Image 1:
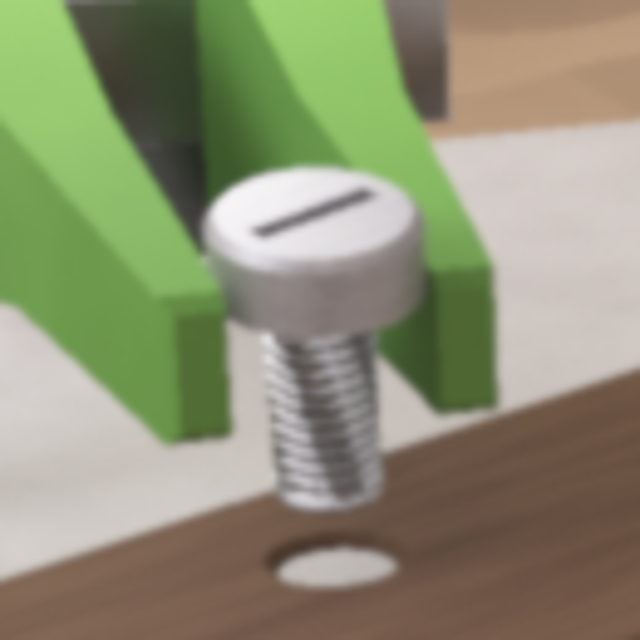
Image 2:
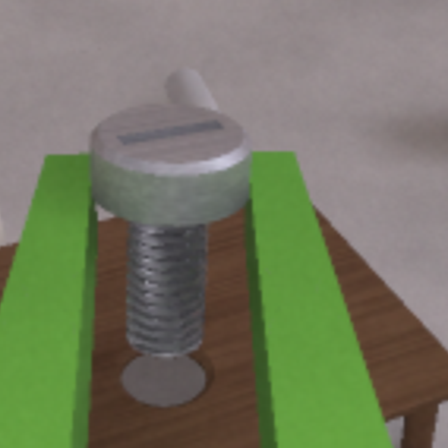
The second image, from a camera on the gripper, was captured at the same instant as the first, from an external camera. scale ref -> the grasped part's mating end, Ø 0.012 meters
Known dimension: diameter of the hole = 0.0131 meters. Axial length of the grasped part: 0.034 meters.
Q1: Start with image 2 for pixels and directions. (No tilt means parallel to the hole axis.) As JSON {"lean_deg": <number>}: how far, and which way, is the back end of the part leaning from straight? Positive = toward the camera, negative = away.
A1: {"lean_deg": -9}
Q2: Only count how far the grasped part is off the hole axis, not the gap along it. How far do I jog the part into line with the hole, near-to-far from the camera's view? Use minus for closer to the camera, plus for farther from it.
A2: +1.1 mm
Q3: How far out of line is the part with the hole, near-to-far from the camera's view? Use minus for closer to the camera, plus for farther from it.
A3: -1.1 mm
